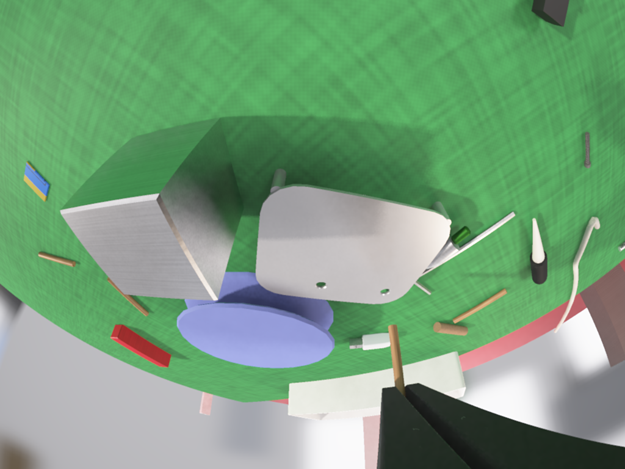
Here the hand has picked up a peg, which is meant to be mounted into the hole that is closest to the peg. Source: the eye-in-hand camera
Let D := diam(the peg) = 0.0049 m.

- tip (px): (392, 326)
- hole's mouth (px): (385, 292)
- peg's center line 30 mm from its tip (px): (399, 379)
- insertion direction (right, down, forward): [0.01, -0.70, 0.71]
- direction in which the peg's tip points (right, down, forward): [0.02, -0.72, 0.69]
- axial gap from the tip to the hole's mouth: 21.7 mm
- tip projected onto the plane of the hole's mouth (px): (386, 293)

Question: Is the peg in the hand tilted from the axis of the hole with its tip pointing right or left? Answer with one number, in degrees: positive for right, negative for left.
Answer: 1
